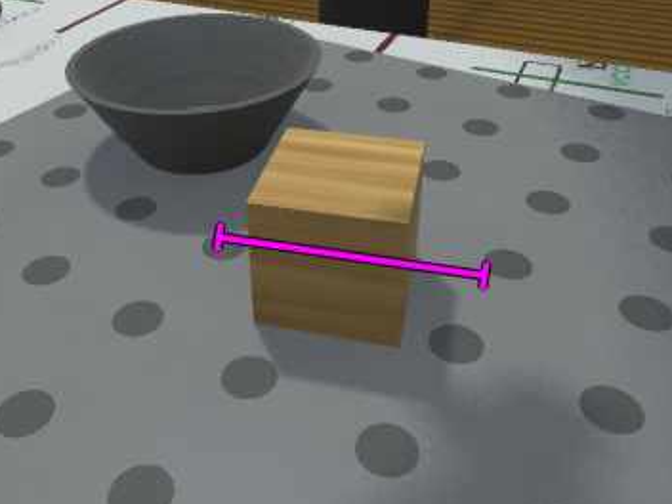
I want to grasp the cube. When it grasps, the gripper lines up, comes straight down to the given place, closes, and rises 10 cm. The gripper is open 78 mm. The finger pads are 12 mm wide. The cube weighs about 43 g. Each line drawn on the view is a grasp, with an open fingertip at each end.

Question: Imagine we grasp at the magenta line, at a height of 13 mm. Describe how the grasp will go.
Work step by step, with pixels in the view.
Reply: Open fingertips: (218, 237) and (484, 275)
Way in: clear.
The fingers overlap it by 28 mm from their tips.
Width at the pads: 40 mm
Once gripped, the pads press on it head-on.
Weight: about 43 g
Center of mass: (340, 231), 2 mm horizontally from the middle of where it's gripped
The pads can hold that.
Answer: It's held firmly, and lifts cleanly.
